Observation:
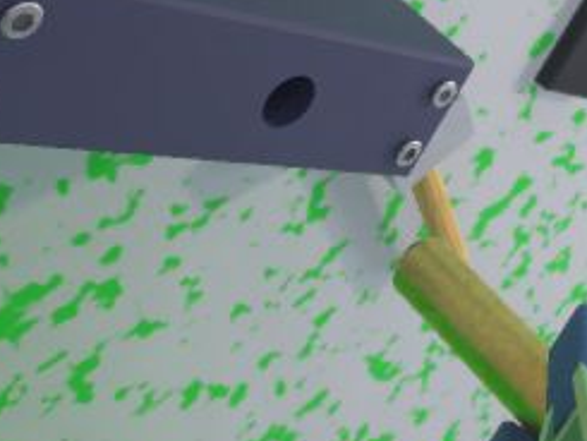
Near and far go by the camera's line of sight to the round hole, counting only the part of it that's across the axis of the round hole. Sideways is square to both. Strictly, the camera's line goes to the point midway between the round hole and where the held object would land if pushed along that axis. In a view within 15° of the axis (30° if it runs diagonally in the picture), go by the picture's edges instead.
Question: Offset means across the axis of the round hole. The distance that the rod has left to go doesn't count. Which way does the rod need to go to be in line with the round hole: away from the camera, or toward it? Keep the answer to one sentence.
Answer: It needs to go toward the camera.
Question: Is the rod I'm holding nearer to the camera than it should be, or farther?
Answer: It's farther than it should be.
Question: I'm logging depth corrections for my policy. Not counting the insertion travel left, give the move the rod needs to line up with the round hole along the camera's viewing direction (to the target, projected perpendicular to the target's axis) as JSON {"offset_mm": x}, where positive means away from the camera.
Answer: {"offset_mm": -2.9}
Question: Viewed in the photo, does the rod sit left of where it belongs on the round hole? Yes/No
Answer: Yes
